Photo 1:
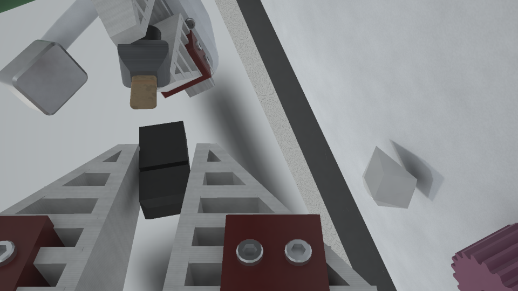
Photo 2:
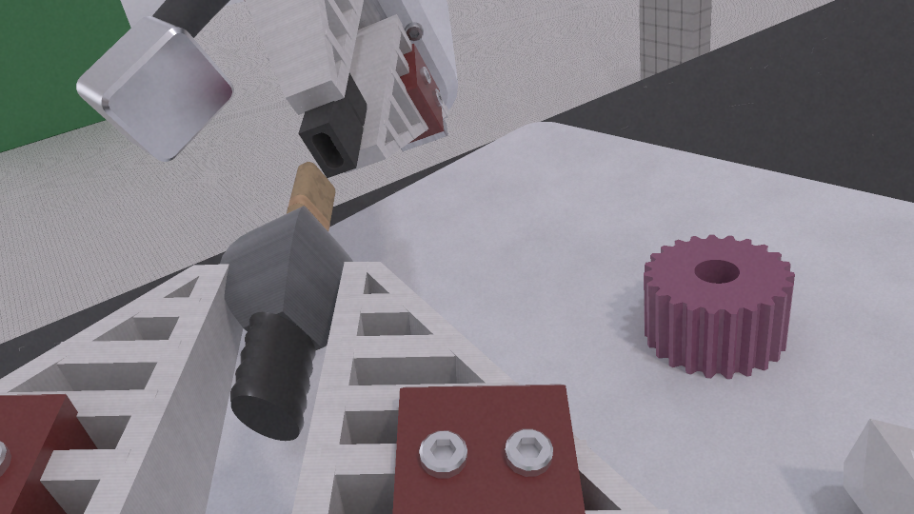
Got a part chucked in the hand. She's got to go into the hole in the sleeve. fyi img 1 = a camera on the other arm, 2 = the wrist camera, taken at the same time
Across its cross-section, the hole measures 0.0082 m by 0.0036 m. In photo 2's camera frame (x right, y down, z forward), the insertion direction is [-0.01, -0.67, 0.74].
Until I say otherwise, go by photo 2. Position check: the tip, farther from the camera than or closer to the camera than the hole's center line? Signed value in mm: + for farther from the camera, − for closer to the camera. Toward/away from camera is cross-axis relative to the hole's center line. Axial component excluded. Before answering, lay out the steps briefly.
Photo 2: tip at (317, 179), hole at (327, 151)
Photo 1: tip at (143, 105), hole at (163, 133)
Let g be the gap along the axis, d the offset away from photo 2's camera, and s the offset to the right in photo 2
s ≈ -0.7 mm
In photo 2 it looks 5.0 mm out along the axis: 0.57 g + 0.82 d = 5.0
In photo 1 it looks -5.5 mm across the axis (right is positive): 0.67 d + 0.74 s = -5.5
Solving: g = 19.5 mm, d = -7.4 mm
=> -7.4
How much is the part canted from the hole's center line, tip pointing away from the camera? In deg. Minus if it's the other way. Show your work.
If it were straight, the part would be seen about 37° from end-on
It's seen about 38° from end-on
Its tail end leans 38 - 37 = 1° farther from the camera, so its tip points closer to the camera
=> -1
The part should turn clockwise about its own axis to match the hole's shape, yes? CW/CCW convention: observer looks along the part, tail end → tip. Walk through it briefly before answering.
Across its tip, its midline runs from (302, 162) to (331, 195)
Matched to the hole, that would run from (305, 161) to (328, 196)
So it's rolled about 7° counterclockwise
=> Yes
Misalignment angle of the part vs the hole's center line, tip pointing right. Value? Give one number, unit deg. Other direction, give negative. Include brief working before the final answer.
Tip at (317, 179)
30 mm back along its center line: (288, 312)
If it were straight, that would be at (285, 308)
The difference has a component of 4.2 px right
At about 7.52 px/mm, that's 4.2 / 7.52 = 0.6 mm
Its tail end leans asin(0.6 / 30) = 1° that way, so its tip points left
=> -1
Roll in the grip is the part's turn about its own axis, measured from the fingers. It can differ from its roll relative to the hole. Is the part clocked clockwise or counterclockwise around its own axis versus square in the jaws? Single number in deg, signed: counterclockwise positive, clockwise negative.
28
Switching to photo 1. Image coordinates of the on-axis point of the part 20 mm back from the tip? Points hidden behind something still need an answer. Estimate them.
(144, 69)
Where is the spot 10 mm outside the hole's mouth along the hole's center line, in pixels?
(162, 110)
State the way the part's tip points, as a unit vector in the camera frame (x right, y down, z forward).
[0.18, 0.68, -0.71]
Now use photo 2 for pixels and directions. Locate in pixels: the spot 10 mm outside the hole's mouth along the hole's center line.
(320, 181)
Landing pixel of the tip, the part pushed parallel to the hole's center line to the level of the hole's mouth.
(332, 118)
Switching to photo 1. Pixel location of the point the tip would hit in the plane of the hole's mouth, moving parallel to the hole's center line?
(143, 148)
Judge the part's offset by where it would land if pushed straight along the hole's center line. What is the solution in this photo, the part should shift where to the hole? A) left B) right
B
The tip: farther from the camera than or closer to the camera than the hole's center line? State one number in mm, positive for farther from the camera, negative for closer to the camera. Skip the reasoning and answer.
5.2
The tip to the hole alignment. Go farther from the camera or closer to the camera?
Closer
